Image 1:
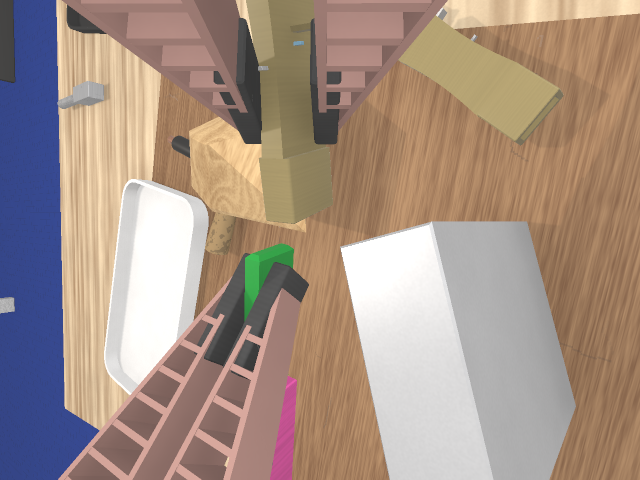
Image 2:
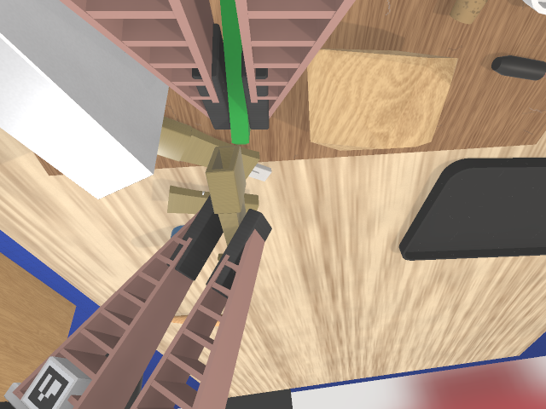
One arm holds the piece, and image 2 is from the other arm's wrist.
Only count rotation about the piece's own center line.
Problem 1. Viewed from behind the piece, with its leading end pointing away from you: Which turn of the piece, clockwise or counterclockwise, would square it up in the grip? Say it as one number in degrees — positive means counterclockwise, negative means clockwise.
31
